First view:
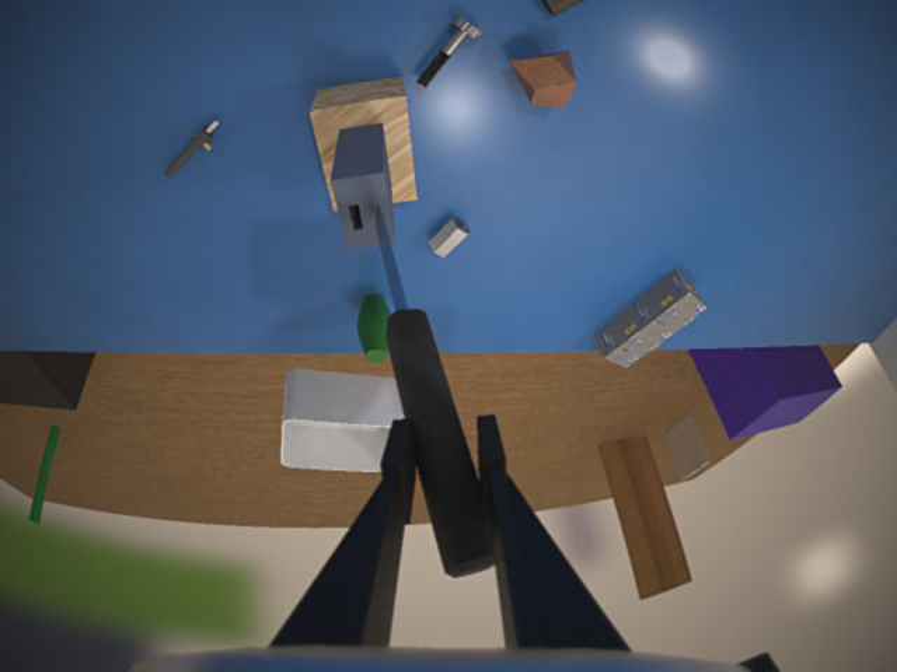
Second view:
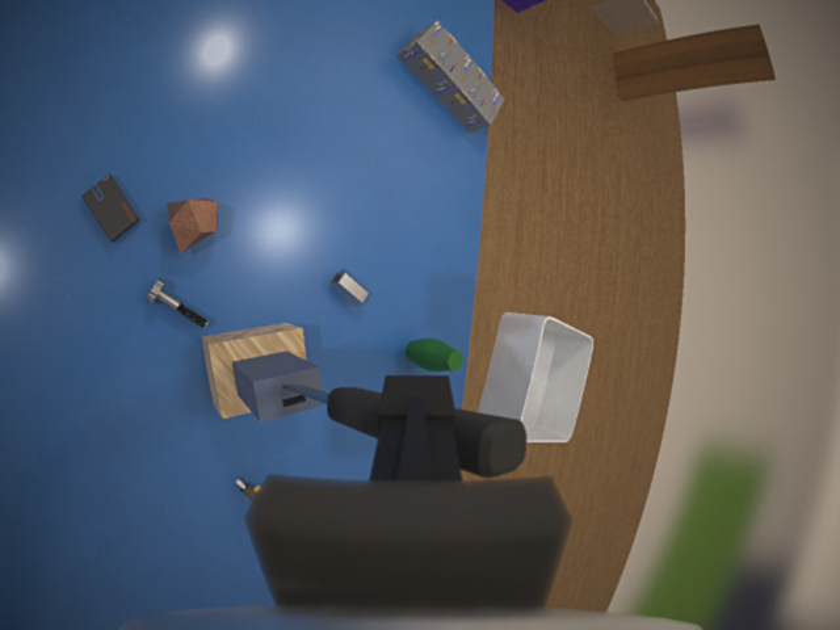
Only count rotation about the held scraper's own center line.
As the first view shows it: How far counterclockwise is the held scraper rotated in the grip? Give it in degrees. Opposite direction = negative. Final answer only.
-13
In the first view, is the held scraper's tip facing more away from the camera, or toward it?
Away
